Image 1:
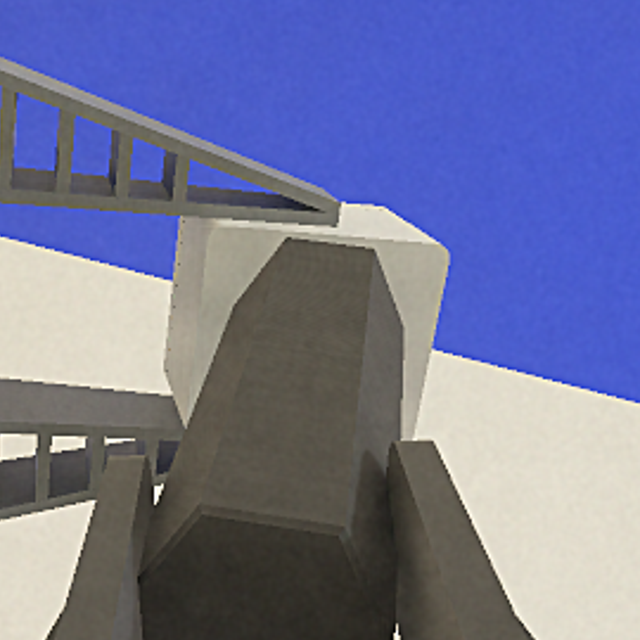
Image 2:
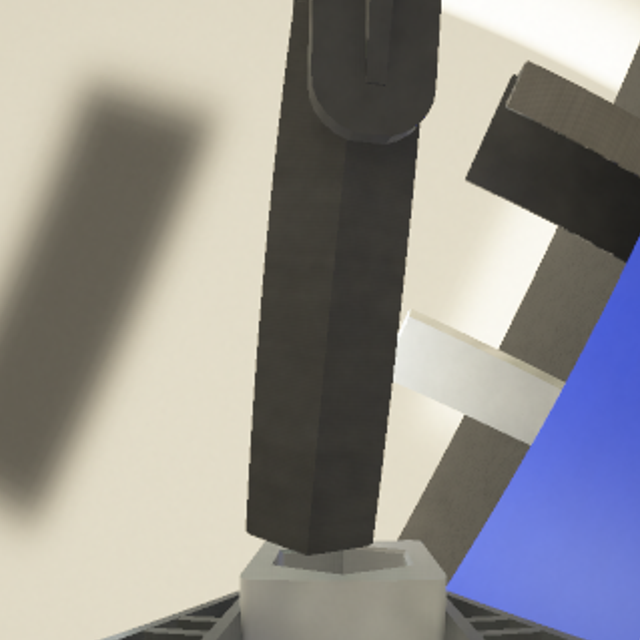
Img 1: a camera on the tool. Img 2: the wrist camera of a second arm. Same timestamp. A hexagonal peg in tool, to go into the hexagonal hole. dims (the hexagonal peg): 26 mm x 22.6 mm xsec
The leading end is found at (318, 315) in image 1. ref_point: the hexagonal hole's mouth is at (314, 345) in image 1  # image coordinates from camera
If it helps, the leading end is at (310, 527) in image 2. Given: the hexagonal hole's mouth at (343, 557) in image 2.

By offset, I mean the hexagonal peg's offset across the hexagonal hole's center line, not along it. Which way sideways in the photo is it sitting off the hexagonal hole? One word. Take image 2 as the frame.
left
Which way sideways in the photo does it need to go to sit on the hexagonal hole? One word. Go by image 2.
right
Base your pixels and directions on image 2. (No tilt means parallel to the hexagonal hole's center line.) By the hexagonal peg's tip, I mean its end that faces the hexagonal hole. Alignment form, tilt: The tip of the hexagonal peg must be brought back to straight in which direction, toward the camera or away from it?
The tip must be brought back 15° toward the camera.
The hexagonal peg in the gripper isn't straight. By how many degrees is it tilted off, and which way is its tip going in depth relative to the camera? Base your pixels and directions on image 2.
15°, tip away from the camera
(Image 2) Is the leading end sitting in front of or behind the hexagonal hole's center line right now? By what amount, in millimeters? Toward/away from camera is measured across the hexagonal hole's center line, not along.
1.5 mm in front
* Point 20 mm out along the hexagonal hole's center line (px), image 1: (342, 381)
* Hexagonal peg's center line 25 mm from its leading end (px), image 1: (306, 372)
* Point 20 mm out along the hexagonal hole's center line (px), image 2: (343, 452)
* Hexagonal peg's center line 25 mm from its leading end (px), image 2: (322, 395)
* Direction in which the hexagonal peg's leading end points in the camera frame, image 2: [-0.10, 0.97, 0.24]
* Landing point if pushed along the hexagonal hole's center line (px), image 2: (310, 559)
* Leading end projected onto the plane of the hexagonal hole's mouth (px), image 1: (310, 306)
